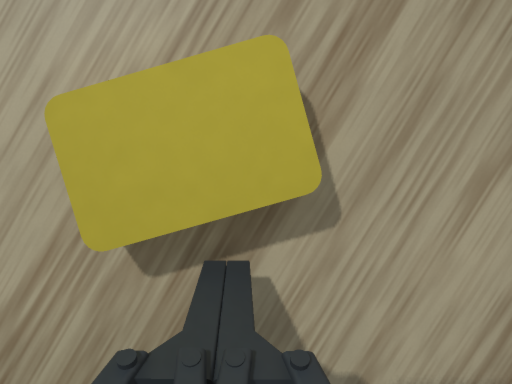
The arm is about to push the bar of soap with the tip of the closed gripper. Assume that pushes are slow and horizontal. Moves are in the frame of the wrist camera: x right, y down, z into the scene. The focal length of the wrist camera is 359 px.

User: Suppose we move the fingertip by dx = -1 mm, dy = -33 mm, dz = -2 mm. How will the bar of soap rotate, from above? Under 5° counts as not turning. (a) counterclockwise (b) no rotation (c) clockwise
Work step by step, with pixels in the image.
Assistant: The push goes from (227, 278) to (224, 181).
In the image, it goes mostly up.
The center of mass is at (190, 147).
The push's line passes right of the center of mass.
Pushing up, right of the center of mass, turns it counterclockwise.
Answer: a
